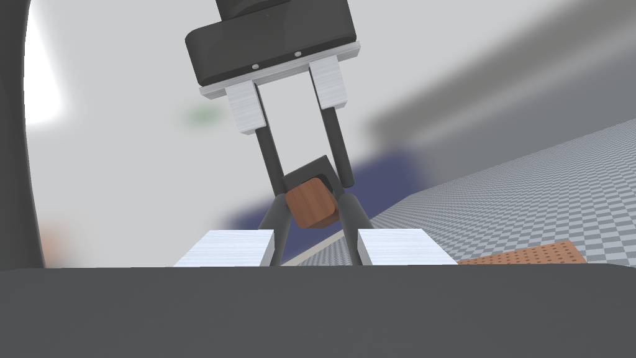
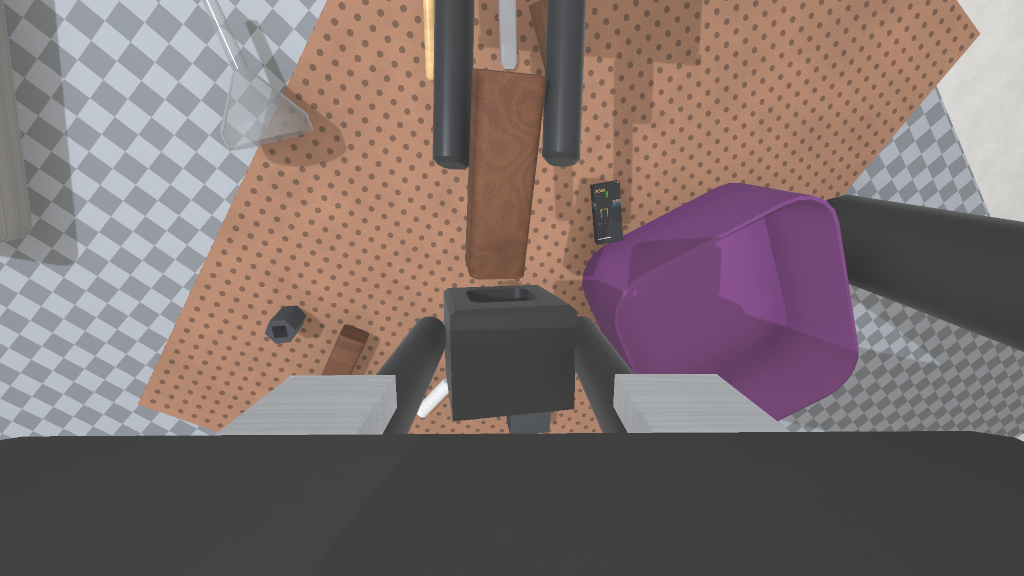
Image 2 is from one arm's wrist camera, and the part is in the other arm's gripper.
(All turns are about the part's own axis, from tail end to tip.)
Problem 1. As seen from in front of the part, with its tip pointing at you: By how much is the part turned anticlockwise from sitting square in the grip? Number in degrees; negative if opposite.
-27
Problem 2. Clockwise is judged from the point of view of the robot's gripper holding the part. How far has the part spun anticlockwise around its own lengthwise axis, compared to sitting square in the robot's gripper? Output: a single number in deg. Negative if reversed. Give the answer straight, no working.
+27
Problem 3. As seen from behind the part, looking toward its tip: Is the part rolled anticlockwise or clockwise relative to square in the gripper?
anticlockwise
